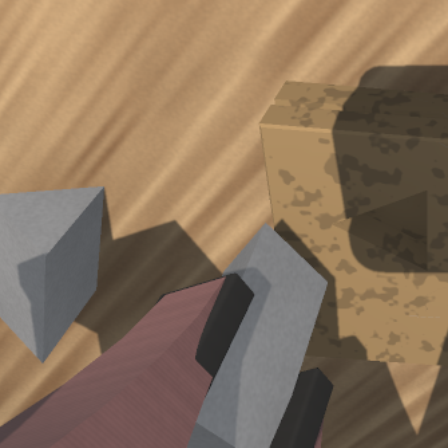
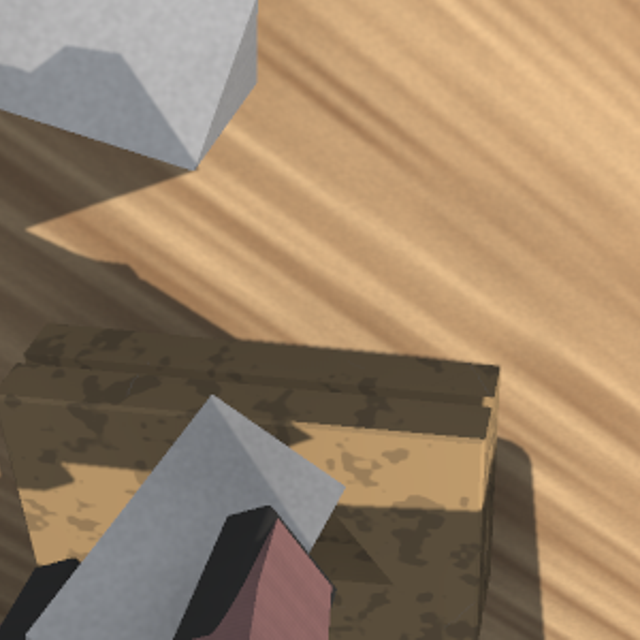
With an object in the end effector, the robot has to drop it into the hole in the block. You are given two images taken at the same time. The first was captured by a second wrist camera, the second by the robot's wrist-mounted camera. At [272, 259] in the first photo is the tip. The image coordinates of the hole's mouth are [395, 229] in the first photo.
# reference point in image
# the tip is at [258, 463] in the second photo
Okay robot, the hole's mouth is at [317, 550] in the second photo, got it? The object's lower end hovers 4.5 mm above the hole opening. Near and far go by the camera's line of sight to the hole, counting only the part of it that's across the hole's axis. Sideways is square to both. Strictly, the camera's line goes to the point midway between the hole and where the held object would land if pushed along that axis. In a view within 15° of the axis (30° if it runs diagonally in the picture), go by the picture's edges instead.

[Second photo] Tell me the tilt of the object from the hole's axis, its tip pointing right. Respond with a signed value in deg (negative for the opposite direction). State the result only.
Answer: +9
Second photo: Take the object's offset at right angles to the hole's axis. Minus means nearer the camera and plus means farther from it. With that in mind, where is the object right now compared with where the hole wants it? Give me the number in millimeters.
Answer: -16.5 mm
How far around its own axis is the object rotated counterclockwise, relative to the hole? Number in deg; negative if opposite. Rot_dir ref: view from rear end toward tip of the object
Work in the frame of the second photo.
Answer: +27
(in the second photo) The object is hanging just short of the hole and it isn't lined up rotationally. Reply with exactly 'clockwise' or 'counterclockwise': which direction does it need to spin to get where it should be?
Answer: clockwise
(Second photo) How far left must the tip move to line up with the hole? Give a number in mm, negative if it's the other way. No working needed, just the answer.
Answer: -9.3
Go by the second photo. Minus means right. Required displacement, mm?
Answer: -9.3 mm
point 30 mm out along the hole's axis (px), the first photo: [344, 399]
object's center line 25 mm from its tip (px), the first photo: [208, 422]
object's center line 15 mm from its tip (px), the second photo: [179, 581]
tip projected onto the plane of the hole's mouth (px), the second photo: [272, 431]
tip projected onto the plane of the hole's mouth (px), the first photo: [282, 238]
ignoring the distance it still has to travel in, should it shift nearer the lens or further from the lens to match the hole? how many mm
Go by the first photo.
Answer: nearer the lens, 9.8 mm
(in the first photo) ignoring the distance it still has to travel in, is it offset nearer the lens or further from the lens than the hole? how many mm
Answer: further from the lens, 9.8 mm
